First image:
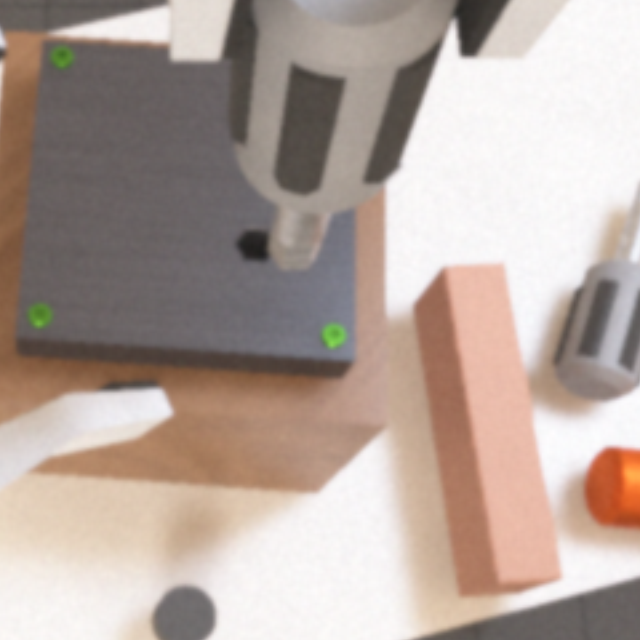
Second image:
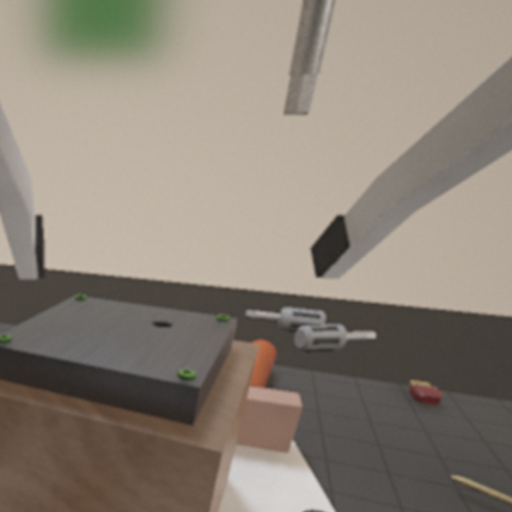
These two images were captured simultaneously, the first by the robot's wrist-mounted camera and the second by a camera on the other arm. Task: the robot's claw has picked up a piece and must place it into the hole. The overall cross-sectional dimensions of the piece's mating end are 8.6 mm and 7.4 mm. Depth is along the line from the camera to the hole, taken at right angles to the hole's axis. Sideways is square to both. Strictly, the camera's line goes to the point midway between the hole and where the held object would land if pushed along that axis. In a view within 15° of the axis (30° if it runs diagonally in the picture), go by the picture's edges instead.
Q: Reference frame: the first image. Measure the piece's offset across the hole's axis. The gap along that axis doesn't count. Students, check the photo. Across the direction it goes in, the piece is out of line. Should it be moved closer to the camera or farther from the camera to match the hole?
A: Farther

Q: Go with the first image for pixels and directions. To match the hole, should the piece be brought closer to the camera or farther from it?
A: Farther

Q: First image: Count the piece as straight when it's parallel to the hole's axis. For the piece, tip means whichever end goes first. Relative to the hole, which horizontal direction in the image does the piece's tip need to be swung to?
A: Left

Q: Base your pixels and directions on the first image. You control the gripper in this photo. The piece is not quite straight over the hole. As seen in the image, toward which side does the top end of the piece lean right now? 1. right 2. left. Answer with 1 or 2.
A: 2
